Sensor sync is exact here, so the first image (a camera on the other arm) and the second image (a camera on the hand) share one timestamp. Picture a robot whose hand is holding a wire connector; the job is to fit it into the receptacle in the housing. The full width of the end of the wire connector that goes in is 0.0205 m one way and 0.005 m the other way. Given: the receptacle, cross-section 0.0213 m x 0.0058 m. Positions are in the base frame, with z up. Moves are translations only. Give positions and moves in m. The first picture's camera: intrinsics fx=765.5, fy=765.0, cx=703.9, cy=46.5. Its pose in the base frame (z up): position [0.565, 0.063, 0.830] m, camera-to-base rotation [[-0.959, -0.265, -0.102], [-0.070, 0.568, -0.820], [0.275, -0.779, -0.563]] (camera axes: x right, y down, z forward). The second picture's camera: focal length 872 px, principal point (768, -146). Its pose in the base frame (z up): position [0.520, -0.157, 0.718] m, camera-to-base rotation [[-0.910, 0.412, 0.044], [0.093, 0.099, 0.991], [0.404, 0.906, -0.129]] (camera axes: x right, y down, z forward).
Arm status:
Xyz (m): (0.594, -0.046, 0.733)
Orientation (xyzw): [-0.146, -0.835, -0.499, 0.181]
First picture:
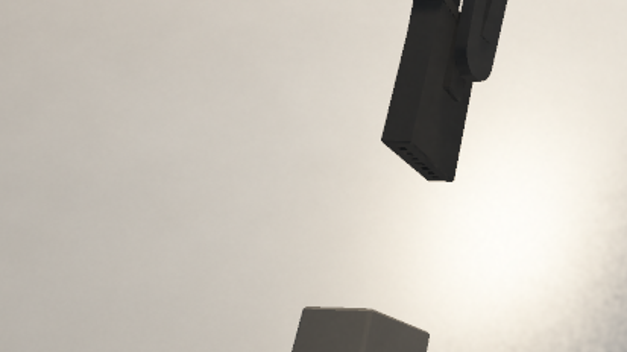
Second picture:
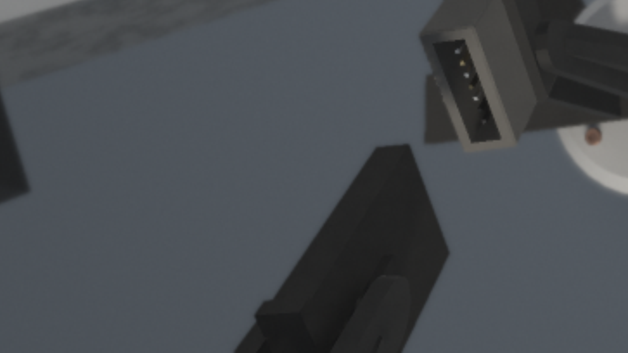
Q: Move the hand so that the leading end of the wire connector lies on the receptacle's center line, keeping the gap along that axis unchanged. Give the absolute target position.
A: (0.596, -0.046, 0.733)

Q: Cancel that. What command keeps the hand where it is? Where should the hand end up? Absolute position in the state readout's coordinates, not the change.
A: (0.594, -0.046, 0.733)
